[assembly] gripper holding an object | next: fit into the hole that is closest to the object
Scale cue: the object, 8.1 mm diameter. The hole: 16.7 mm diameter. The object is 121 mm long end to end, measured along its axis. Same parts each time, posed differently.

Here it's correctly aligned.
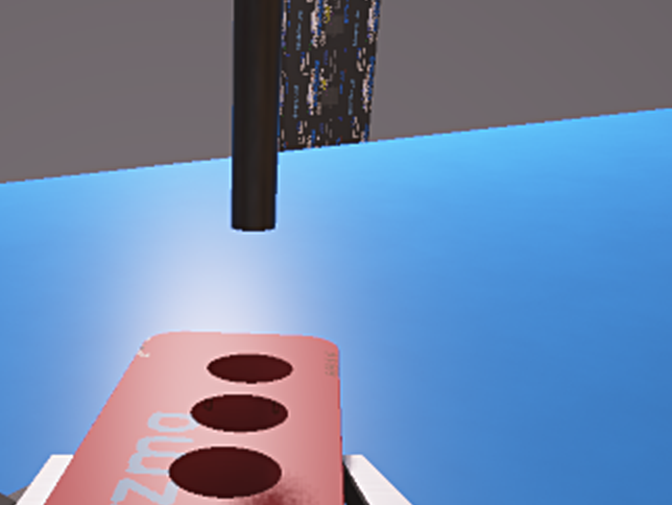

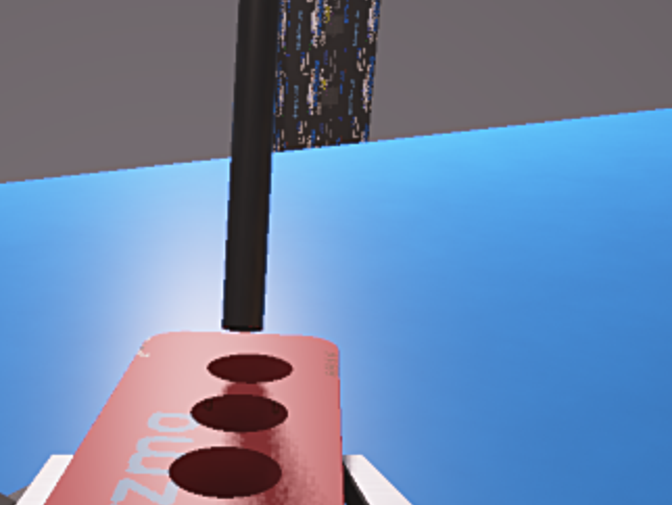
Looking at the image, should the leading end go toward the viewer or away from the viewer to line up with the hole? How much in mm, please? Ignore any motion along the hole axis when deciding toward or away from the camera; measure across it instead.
0.8 mm toward

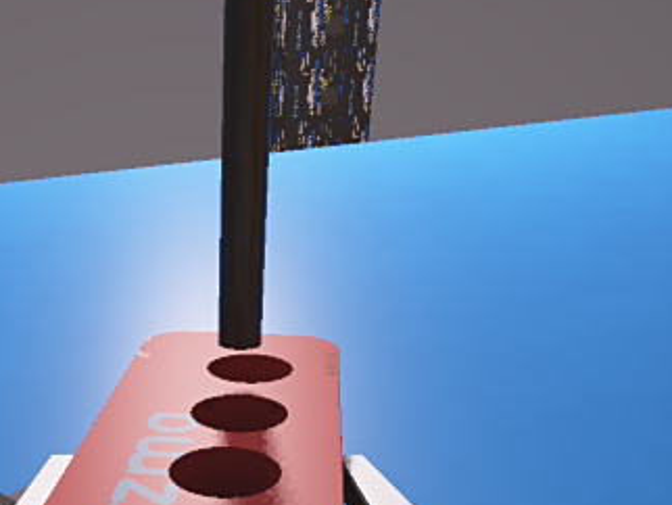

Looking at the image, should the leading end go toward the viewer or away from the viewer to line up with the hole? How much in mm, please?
4.8 mm away

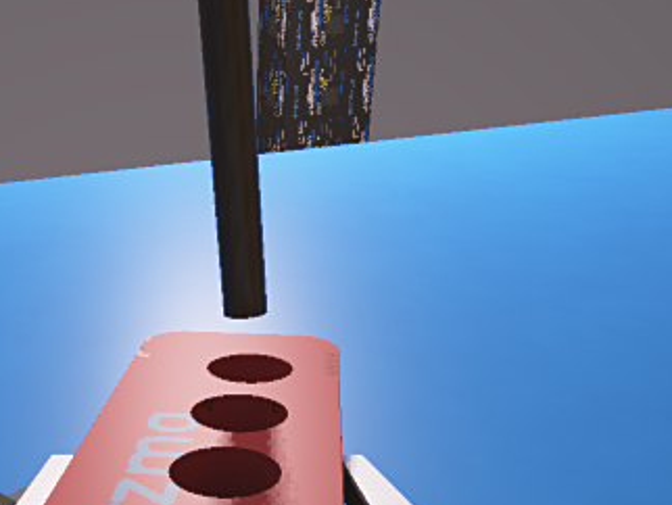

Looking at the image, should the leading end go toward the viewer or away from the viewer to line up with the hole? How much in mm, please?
4.0 mm away

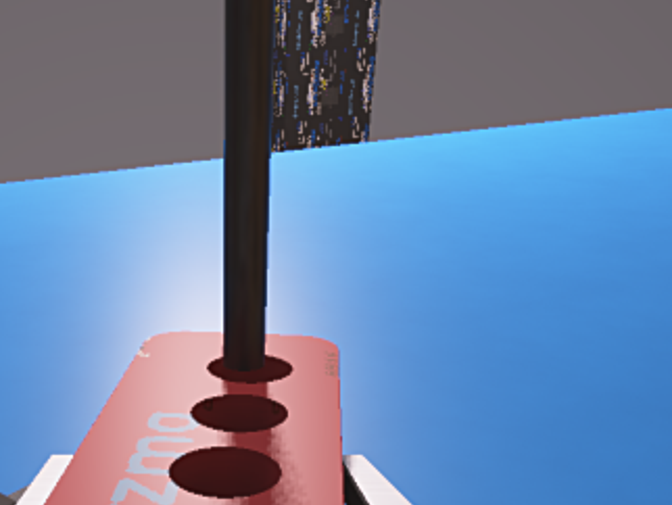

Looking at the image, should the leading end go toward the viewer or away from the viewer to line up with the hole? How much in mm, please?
1.3 mm away

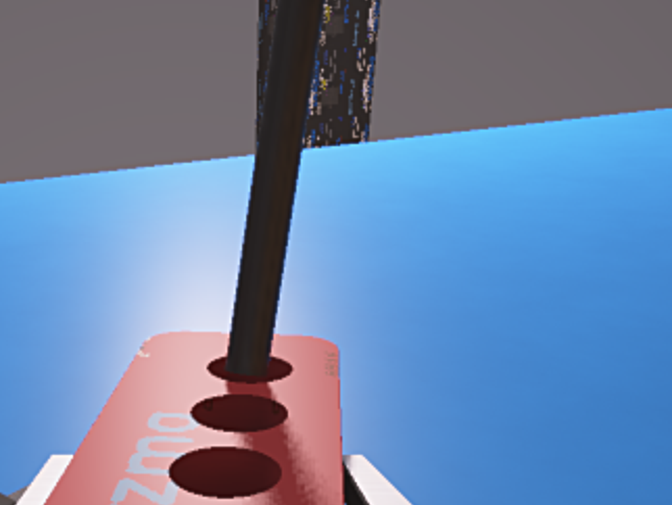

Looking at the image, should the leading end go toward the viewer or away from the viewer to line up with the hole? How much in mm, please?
6.0 mm away
